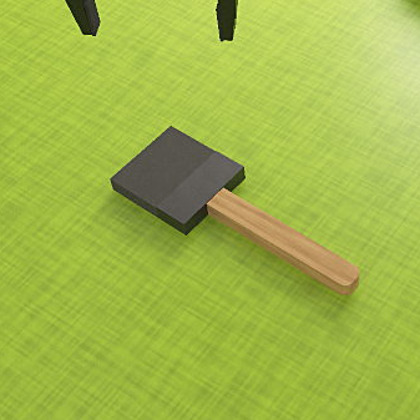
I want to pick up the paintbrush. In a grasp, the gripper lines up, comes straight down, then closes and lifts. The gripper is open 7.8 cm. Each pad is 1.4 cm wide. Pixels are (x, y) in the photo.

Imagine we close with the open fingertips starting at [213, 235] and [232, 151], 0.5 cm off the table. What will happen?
It's held firmly, and lifts cleanly.
